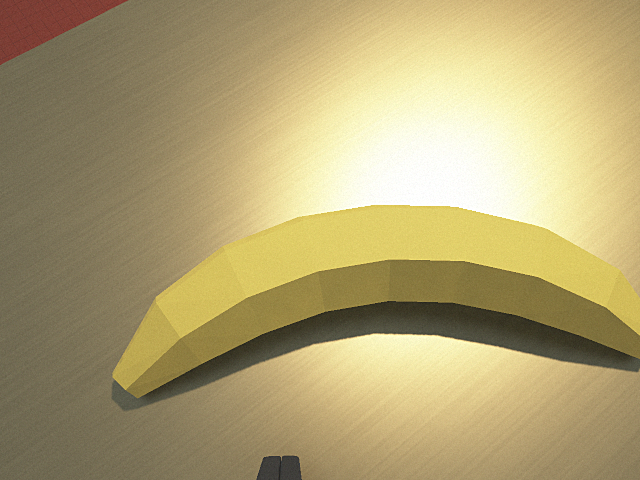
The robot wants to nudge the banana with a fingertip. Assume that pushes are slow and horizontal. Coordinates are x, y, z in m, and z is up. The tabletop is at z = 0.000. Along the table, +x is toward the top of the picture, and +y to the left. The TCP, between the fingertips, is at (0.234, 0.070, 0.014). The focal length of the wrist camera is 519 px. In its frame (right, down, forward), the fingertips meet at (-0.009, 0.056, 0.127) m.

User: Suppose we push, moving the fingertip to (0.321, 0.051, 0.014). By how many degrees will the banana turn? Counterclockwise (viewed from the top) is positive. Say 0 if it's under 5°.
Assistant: -40
